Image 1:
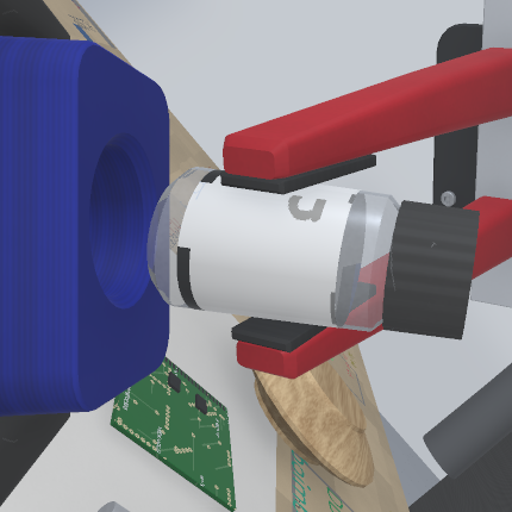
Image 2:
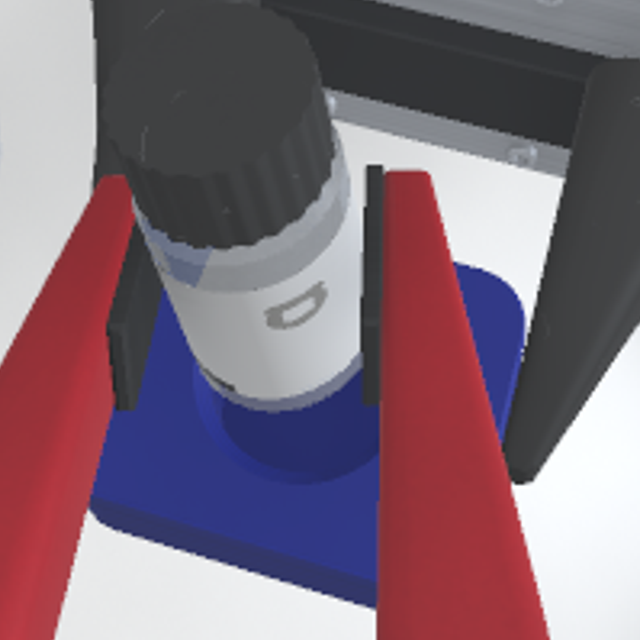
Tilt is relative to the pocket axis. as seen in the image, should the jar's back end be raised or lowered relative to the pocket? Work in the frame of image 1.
it should be raised.
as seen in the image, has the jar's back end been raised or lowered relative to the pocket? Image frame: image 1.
it's been lowered.
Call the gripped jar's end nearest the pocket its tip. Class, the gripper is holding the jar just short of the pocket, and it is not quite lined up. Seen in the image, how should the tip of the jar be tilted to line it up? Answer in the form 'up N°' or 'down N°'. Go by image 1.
down 8°
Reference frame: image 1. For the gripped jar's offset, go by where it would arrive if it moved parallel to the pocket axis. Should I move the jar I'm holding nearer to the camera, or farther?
I should move it farther.
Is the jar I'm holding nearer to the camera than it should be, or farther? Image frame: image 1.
It's nearer than it should be.
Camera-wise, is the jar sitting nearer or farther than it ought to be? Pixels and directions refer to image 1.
nearer
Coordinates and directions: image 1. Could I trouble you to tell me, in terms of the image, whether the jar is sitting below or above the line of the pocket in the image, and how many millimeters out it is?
Below, 2.1 mm
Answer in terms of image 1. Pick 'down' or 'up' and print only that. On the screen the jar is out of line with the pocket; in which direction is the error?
down
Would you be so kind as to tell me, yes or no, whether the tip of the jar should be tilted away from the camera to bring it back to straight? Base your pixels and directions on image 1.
No
